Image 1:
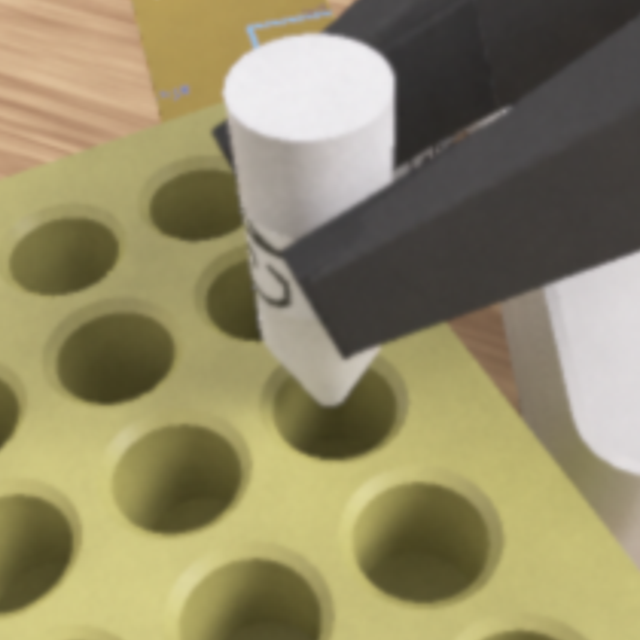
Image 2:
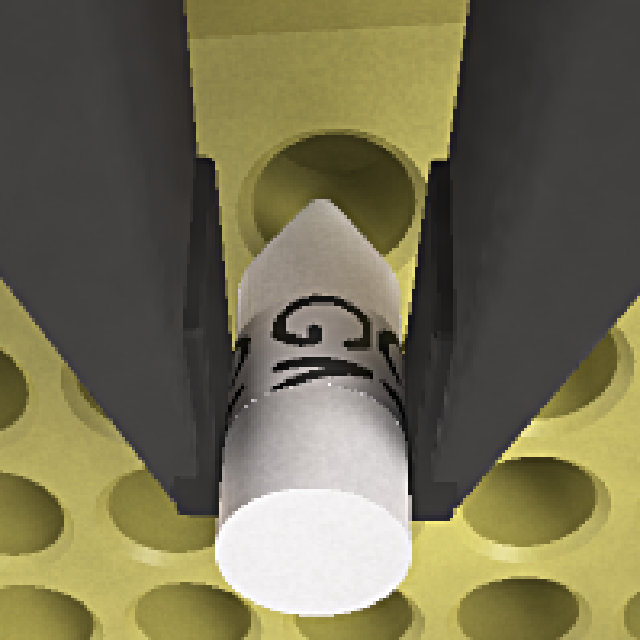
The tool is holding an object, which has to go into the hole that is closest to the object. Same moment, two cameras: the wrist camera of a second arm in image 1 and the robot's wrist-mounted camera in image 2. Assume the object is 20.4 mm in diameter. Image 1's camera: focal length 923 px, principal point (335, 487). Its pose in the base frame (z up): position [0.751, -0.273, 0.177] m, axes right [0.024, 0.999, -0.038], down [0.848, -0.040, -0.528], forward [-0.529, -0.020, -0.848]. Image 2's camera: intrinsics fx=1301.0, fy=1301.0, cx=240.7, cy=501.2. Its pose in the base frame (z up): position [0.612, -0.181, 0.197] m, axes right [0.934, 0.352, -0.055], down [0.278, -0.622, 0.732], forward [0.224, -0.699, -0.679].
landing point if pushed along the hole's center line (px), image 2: (320, 214)
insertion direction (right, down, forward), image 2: [0.06, -0.73, 0.68]
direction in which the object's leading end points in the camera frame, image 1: [0.04, 0.53, 0.85]
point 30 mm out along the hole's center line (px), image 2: (331, 360)
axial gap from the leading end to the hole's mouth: 0 mm
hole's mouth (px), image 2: (333, 214)
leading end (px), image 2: (320, 215)
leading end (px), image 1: (330, 394)
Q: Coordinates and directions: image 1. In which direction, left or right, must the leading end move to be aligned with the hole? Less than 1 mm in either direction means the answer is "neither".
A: neither
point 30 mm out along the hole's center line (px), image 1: (326, 278)
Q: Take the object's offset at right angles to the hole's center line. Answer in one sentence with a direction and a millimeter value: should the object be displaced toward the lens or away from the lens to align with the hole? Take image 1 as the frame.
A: It should be displaced 2 mm toward the lens.
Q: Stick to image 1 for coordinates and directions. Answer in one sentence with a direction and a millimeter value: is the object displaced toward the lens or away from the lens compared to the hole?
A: It is displaced 2 mm away from the lens.
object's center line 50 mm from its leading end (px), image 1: (313, 158)
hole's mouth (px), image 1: (334, 401)
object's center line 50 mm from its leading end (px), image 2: (314, 481)
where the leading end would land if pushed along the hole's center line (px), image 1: (330, 394)
